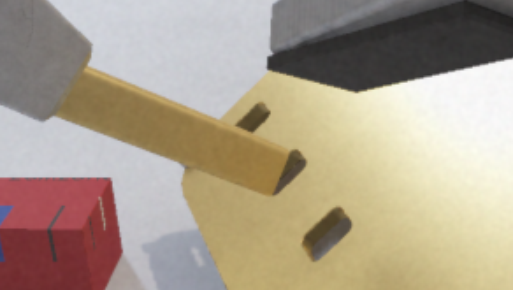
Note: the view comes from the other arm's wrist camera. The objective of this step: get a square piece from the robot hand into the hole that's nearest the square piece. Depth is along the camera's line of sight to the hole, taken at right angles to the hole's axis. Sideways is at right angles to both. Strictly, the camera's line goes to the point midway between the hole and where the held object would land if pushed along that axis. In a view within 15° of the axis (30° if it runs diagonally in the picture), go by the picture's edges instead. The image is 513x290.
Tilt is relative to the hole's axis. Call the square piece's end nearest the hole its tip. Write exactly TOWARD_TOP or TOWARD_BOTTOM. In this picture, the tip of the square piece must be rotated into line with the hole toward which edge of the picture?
TOWARD_BOTTOM

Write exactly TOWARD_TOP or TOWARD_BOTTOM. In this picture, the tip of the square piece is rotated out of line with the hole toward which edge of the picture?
TOWARD_TOP

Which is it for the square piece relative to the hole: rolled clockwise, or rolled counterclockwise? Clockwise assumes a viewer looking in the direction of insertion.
counterclockwise

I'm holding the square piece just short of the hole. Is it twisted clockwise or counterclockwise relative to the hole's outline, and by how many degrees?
Counterclockwise, 12 degrees.

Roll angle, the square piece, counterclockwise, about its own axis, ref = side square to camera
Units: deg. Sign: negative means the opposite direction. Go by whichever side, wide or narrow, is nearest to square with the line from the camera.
-4

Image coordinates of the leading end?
[270, 168]

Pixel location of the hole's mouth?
[326, 233]

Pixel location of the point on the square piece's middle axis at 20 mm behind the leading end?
[157, 124]

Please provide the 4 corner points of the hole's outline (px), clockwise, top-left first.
[298, 240], [337, 203], [354, 226], [314, 264]

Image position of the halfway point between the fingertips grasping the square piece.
[56, 76]

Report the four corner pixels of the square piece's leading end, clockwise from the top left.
[269, 139], [290, 150], [271, 198], [250, 185]

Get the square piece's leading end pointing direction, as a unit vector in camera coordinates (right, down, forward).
[0.79, 0.24, 0.57]

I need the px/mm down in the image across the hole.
6.0

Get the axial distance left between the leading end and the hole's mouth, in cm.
1.59

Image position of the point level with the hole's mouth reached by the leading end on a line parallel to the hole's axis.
[332, 229]
